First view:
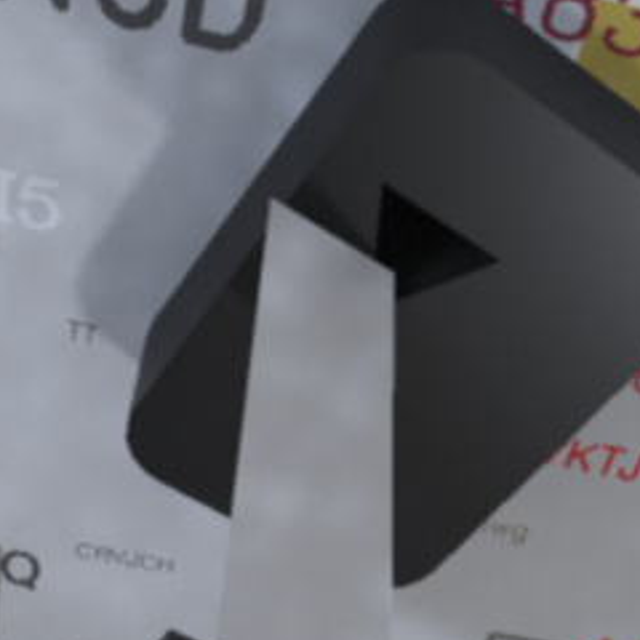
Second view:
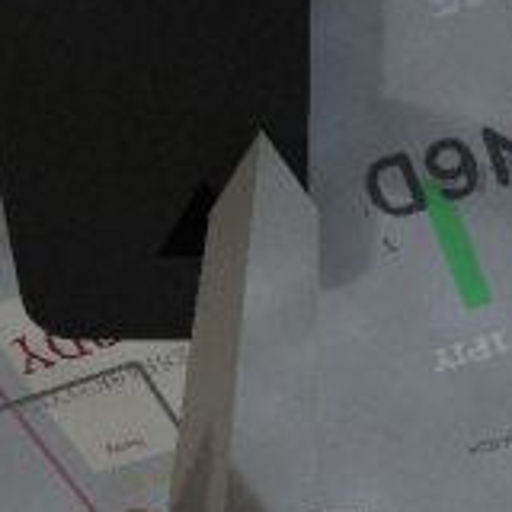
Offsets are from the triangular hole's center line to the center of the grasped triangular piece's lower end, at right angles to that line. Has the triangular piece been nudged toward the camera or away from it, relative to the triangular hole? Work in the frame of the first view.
Away from it
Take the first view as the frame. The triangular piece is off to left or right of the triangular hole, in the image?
Left
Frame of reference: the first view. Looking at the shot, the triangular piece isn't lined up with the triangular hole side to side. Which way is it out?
Left
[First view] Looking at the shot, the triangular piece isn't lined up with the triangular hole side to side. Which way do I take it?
Right
